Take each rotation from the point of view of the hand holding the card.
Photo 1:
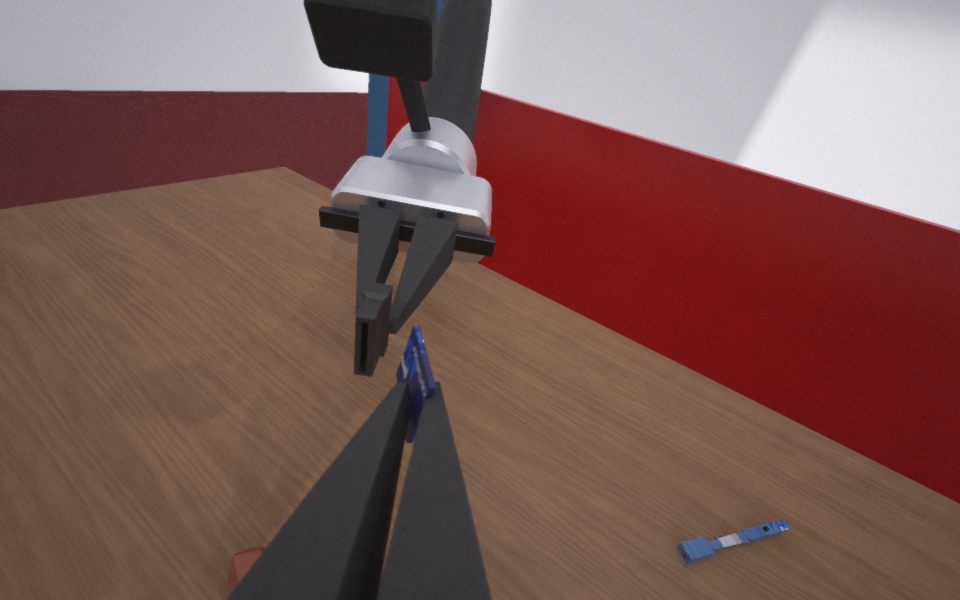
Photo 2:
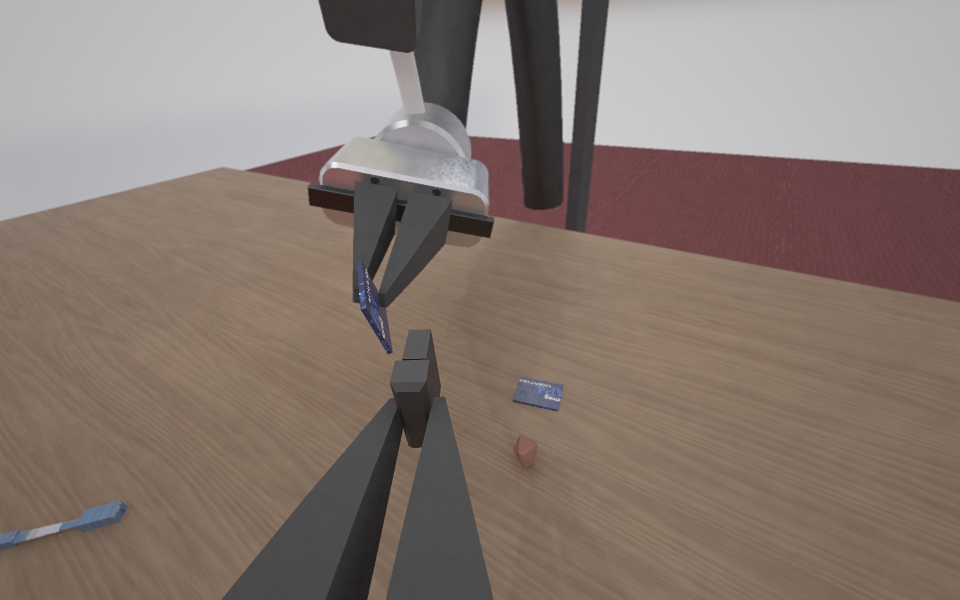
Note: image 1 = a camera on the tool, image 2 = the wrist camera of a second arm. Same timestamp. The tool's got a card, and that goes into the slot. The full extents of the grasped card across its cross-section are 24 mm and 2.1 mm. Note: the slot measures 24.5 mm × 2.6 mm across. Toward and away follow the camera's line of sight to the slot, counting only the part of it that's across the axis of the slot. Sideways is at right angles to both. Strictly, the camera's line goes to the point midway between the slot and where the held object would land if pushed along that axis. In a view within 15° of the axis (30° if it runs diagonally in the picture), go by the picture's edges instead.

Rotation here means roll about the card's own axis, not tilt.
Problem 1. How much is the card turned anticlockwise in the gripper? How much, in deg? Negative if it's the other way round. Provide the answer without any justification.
-26.0
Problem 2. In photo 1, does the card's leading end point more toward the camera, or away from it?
away
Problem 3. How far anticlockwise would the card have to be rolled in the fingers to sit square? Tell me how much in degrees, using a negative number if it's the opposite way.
26.0
